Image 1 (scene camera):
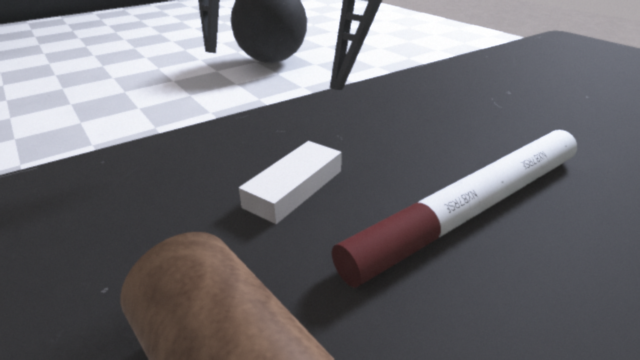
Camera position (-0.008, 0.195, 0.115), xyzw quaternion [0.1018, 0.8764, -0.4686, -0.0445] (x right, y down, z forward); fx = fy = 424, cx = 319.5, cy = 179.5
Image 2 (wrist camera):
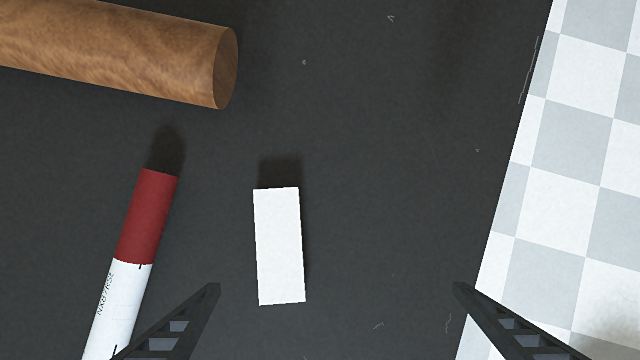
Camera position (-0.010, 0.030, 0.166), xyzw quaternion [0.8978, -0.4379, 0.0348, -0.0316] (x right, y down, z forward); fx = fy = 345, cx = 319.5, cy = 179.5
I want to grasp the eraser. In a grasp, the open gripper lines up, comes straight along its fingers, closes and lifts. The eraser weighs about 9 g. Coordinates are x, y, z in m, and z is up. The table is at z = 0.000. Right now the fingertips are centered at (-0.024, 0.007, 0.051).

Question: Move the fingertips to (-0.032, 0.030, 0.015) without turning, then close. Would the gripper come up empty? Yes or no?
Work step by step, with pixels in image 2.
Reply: Open fingertips: (187, 249) and (365, 249)
Their height above the table: 0.015 m
Way in: clear.
Between the pads: nothing. They close 0.004 m short of it.
Answer: Yes

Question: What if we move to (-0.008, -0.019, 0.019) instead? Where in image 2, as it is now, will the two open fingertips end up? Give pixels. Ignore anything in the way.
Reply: (313, 278) and (492, 277)
